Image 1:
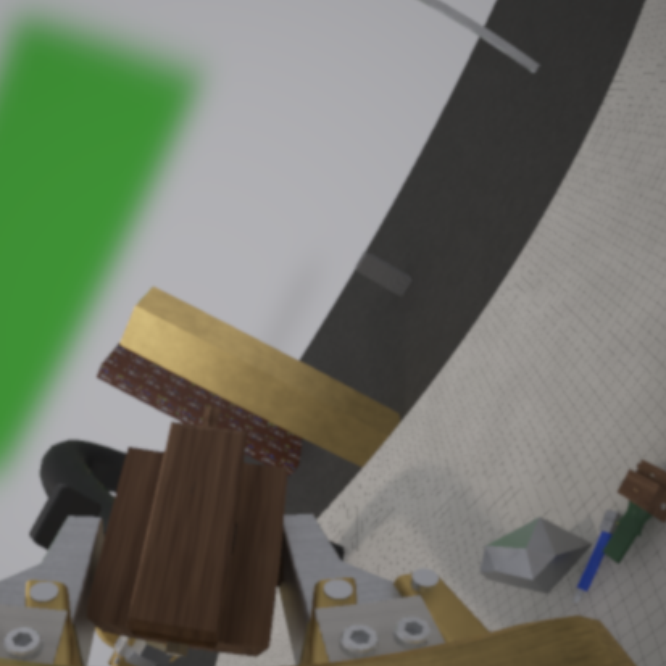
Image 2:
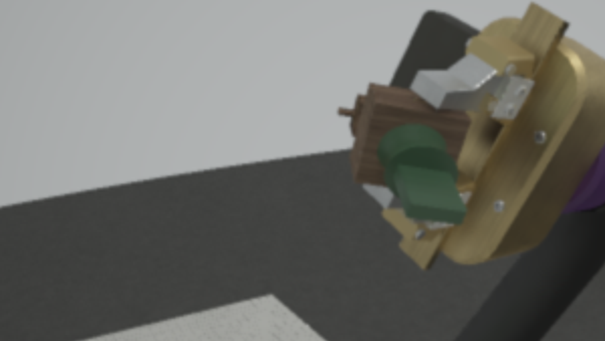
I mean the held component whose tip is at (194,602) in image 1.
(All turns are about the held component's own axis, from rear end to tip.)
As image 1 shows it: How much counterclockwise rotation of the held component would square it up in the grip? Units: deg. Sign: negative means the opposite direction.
10
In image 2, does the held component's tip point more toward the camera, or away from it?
toward
